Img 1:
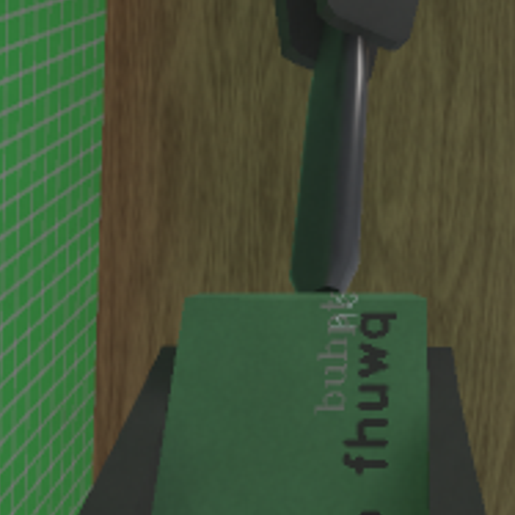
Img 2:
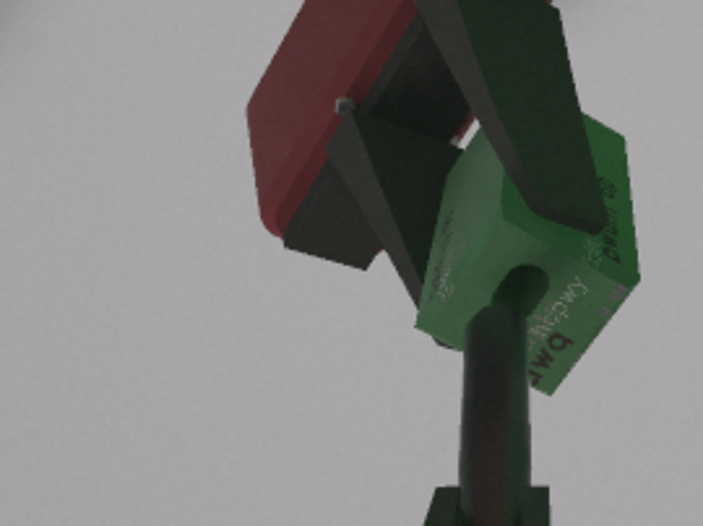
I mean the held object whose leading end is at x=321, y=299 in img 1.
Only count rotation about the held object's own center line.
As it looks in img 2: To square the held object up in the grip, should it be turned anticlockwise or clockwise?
clockwise

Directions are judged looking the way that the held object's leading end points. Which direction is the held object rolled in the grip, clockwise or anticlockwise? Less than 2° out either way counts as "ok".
anticlockwise

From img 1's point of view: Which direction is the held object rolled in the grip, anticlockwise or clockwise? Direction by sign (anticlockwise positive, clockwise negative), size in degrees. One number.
-13

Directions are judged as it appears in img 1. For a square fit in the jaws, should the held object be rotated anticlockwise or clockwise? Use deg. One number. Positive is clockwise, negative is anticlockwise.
-13
